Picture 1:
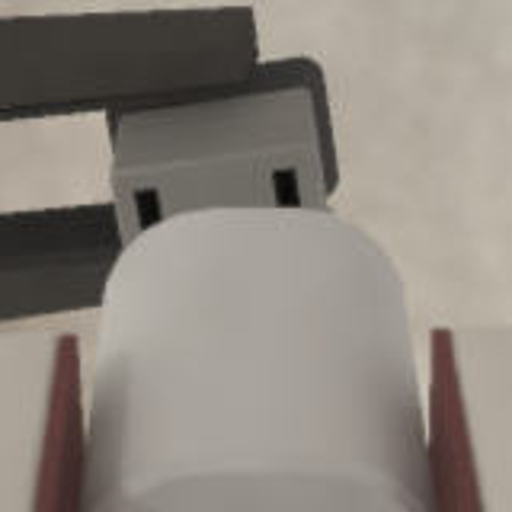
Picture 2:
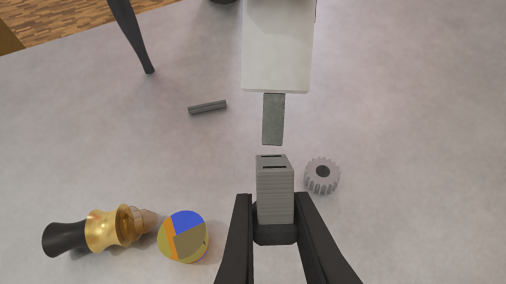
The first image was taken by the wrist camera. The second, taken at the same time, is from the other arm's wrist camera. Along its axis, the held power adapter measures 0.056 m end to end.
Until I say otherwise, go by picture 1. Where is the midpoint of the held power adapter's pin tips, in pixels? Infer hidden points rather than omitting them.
(253, 238)

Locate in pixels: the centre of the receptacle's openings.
(220, 214)

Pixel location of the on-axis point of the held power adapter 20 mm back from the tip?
(255, 342)

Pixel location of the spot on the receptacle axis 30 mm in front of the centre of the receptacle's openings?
(214, 351)

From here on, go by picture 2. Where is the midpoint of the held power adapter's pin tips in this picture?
(273, 141)

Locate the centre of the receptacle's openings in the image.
(272, 161)

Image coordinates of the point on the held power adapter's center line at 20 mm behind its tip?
(276, 78)

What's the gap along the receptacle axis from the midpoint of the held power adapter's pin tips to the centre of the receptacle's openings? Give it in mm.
5.9 mm

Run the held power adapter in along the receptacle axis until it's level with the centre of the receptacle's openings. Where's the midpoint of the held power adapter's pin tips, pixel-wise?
(273, 158)

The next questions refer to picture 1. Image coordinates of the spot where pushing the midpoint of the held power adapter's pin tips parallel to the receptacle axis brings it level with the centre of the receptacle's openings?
(253, 214)

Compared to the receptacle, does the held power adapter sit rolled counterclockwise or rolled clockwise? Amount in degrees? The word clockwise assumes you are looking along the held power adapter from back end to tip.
8 deg clockwise

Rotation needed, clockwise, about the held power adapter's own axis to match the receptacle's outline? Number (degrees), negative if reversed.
-8

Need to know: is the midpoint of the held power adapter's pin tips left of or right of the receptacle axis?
right

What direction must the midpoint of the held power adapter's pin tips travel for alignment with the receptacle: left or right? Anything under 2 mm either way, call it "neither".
left

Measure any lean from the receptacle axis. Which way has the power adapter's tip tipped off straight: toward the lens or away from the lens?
Toward the lens, by 3°.

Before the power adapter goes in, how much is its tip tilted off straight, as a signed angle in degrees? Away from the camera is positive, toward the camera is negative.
-3°

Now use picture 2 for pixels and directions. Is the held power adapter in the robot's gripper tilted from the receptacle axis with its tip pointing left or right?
left

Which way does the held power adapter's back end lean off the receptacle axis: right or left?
right
